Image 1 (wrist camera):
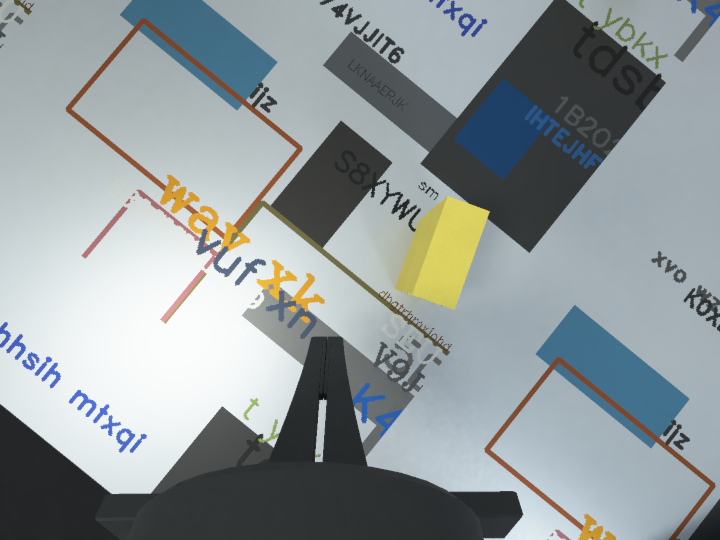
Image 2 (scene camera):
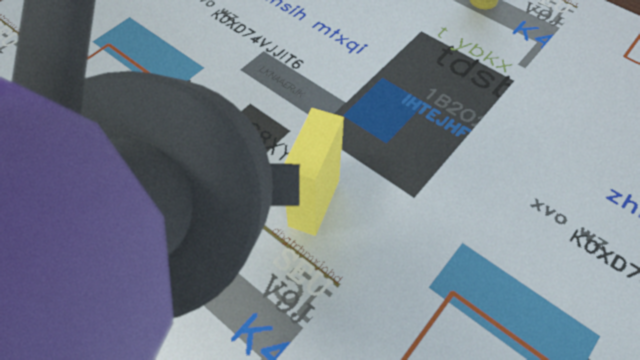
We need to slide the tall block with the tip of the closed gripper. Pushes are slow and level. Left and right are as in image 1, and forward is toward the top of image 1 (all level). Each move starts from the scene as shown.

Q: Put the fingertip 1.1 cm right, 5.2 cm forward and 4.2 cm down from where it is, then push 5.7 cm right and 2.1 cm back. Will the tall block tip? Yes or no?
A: Yes

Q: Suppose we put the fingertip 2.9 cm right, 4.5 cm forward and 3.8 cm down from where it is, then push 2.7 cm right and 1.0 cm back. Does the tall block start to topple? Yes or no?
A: Yes

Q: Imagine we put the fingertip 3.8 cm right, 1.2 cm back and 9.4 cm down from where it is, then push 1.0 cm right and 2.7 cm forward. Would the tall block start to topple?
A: No

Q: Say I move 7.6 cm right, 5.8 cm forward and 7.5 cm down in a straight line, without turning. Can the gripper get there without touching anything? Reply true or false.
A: false

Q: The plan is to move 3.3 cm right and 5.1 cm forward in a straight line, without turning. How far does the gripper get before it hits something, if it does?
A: All the way
